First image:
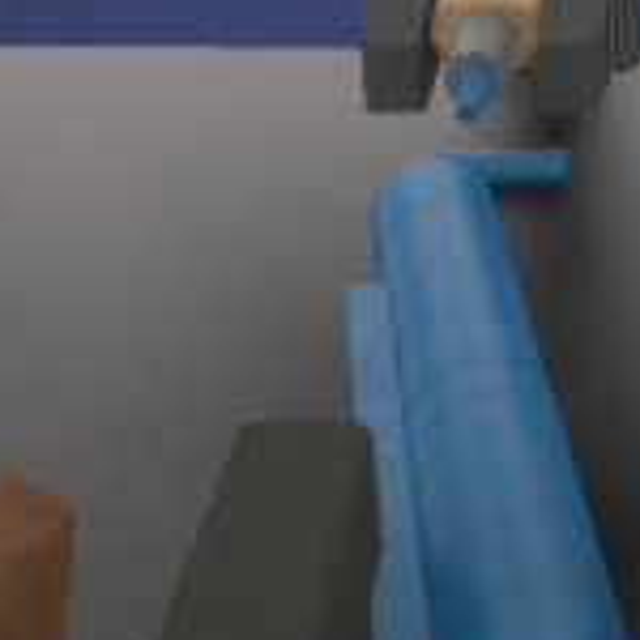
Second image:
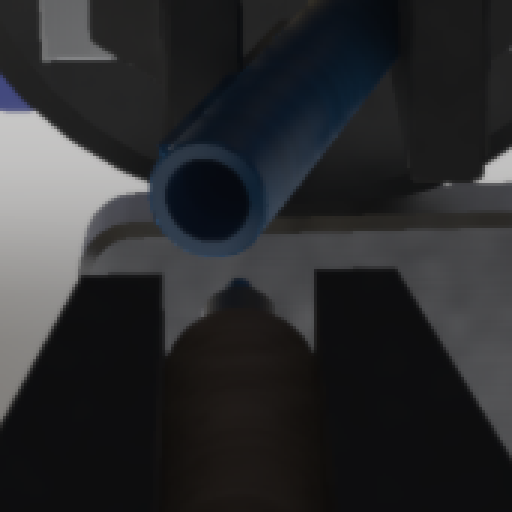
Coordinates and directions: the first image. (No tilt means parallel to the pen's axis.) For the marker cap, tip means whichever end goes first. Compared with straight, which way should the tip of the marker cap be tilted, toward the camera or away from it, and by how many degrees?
Toward the camera, 9.3°
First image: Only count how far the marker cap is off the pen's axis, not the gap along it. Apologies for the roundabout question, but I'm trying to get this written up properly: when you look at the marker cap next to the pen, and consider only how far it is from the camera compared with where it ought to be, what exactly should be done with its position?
Move it closer to the camera
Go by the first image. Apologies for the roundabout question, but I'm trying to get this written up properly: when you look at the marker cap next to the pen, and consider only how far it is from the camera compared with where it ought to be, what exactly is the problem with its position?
It's too far from the camera
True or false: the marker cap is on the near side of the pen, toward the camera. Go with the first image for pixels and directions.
False
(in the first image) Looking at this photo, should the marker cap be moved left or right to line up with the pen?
It should be moved right.
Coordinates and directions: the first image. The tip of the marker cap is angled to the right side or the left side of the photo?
It is angled to the left side.
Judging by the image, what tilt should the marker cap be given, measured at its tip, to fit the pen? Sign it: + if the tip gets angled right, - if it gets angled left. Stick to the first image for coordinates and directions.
15.2°
